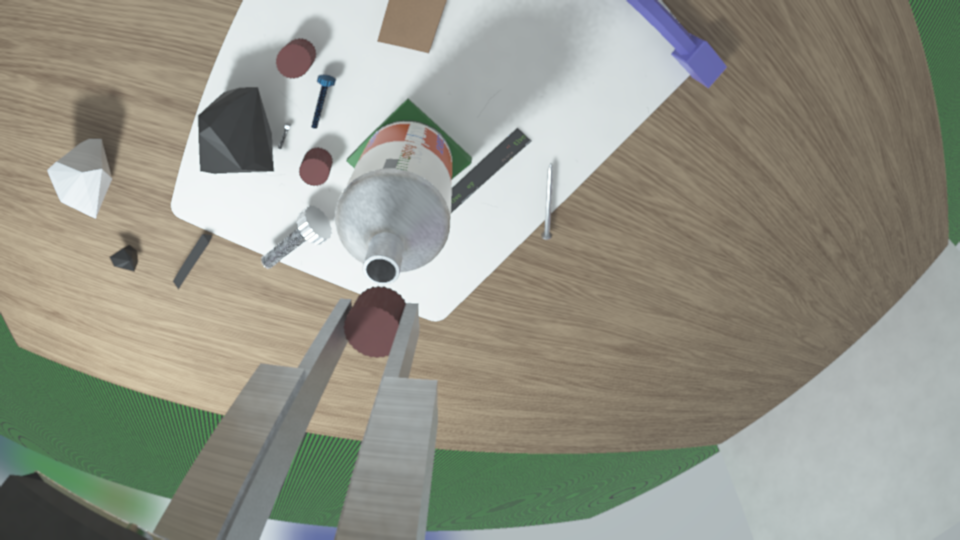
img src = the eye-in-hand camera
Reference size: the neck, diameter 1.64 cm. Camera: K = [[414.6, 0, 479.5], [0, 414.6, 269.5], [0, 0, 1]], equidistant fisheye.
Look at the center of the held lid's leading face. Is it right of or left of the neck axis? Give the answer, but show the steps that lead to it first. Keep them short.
Leading end at [382, 310], neck at [381, 271]
Gap along the axis ≈ 23.7 mm
Pushed straight on, it lands at [389, 272]
Its miss has a component of 8.5 px right
Scale that way ≈ 2.33 px/mm
Offset = 8.5 / 2.33 = 3.6 mm
So: Right
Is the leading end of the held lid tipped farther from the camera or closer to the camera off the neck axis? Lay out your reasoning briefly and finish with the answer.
If it were straight, the held lid would be seen about 44° from end-on
It's seen about 32° from end-on
Its rear end leans 44 - 32 = 12° closer to the camera, so its leading end points farther from the camera
So: Farther
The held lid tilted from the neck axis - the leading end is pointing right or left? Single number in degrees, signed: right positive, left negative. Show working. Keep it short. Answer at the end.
Leading end at [382, 310]
10 mm back along its center line: [376, 323]
If it were straight, that would be at [378, 329]
The difference has a component of 3.3 px left
At about 2.73 px/mm, that's 3.3 / 2.73 = 1.2 mm
Its rear end leans asin(1.2 / 10) = 7° that way, so its leading end points right
So: 7
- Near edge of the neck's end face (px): [384, 256]
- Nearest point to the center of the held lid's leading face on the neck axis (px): [372, 309]
